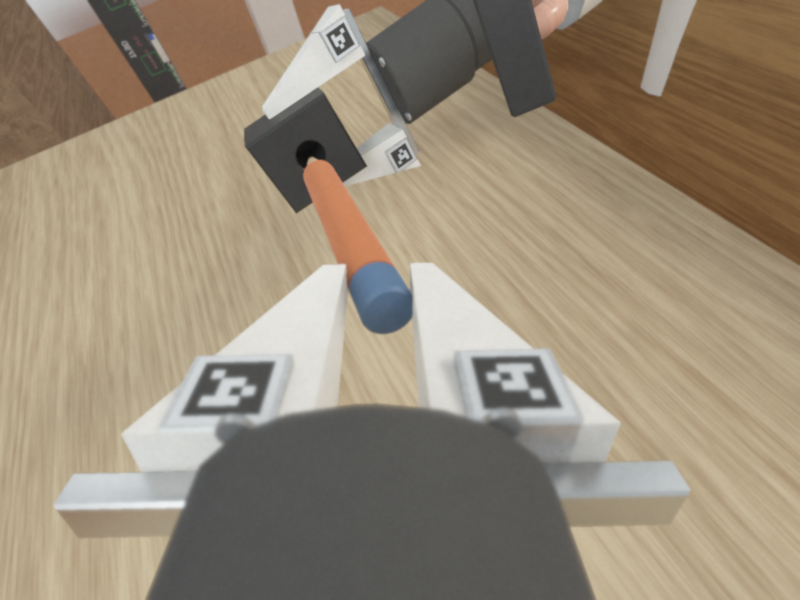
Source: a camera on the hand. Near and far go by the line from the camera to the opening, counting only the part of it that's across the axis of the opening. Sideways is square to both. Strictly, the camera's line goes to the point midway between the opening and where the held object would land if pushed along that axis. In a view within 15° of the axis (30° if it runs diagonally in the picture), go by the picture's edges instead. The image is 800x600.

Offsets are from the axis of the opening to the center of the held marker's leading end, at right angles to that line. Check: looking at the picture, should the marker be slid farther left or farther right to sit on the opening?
Farther right
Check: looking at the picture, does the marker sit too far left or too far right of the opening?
Too far left
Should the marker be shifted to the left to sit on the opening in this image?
No
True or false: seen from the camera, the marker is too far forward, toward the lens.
True
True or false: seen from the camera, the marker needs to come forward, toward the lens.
False
